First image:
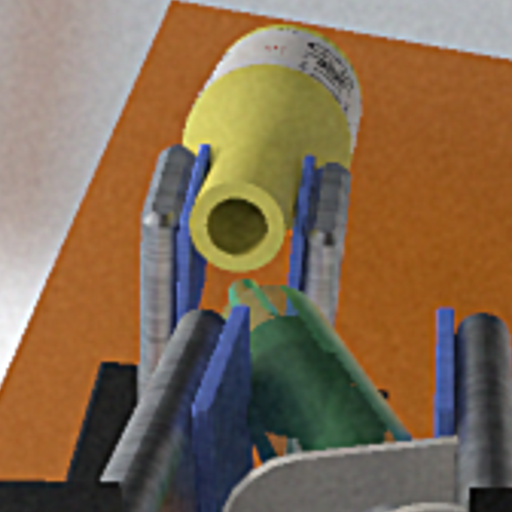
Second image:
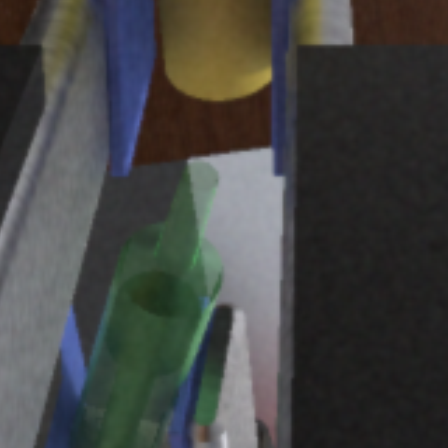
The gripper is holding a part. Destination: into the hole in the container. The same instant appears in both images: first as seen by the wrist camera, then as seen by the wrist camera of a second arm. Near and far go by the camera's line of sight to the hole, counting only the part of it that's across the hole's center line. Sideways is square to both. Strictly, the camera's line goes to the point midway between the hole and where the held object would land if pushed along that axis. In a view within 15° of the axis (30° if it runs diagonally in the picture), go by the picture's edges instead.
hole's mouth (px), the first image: (237,227)
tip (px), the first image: (244,294)
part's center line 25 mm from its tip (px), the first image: (275,347)
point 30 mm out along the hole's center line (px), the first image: (205,307)
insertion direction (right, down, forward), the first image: [0.01, -0.37, 0.93]
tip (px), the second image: (201,175)
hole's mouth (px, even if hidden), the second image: (222,60)
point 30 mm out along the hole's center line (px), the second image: (236,231)
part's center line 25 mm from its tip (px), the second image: (167,281)
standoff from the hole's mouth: 15.8 mm
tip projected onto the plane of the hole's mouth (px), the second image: (192,81)
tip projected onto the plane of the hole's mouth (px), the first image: (258,253)
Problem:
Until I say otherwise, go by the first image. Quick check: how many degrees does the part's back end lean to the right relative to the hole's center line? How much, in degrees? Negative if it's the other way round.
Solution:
13
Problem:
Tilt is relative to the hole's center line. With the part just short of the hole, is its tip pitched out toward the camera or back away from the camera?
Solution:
Back away from the camera
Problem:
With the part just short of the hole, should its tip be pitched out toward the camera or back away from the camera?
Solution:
Out toward the camera
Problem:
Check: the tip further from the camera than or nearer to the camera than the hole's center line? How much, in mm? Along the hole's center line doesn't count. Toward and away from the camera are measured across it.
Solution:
2.8 mm further
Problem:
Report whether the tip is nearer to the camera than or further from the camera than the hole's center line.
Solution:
further
